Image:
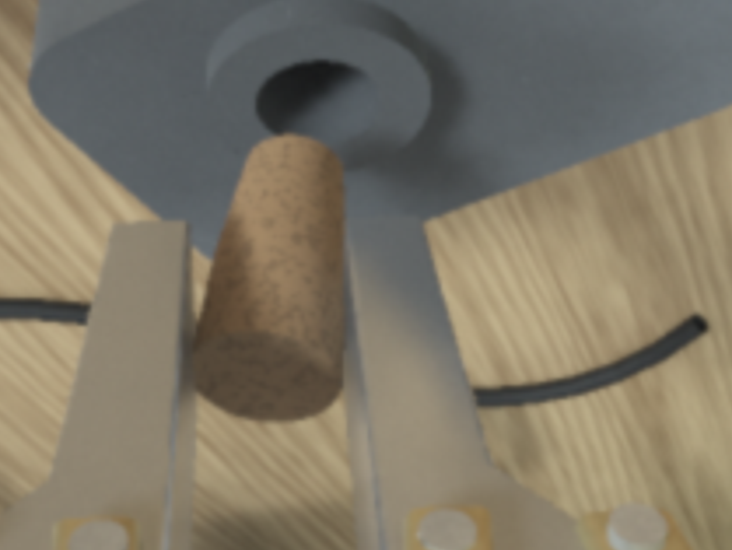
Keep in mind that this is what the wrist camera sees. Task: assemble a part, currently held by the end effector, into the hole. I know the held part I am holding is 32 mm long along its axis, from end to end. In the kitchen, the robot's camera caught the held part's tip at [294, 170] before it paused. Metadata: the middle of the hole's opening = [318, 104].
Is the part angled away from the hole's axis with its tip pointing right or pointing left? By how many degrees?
7° right
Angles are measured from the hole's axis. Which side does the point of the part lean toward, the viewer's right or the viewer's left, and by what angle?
The viewer's right, 7°
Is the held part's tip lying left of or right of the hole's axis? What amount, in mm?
3.5 mm left
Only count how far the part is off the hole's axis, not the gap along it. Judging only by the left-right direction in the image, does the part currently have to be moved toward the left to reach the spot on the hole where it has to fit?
No
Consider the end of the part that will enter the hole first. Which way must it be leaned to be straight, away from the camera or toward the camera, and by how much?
Toward the camera, 5°
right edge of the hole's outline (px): [381, 101]
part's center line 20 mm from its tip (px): [277, 292]
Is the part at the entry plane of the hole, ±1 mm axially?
no
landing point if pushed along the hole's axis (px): [292, 104]
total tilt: 9°
